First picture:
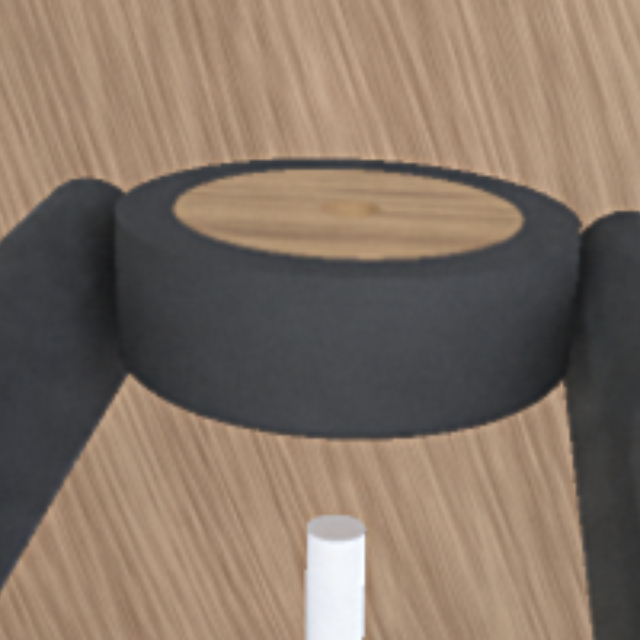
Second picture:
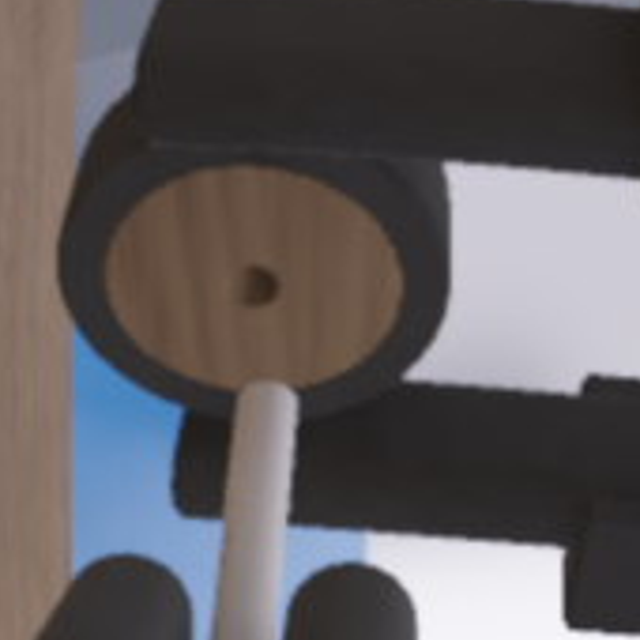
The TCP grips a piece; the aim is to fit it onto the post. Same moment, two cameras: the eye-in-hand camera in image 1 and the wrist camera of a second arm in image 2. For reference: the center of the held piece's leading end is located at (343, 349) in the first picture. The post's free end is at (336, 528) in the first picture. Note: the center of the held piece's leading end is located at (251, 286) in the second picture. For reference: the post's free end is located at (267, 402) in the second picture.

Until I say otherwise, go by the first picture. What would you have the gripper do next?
Move the piece 3.2 mm toward the viewer. Then slide it straight on.
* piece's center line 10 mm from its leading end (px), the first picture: (347, 254)
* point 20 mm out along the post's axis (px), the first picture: (341, 349)
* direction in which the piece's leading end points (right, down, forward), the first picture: [-0.07, 0.95, 0.30]
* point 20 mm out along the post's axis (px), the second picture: (280, 280)
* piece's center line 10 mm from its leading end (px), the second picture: (258, 232)
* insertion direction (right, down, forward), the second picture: [-0.03, 0.80, -0.60]
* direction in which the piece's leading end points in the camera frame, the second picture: [-0.03, 0.80, -0.60]
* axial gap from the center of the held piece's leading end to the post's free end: 18.8 mm
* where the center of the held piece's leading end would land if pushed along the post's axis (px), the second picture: (236, 400)
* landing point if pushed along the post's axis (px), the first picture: (338, 513)
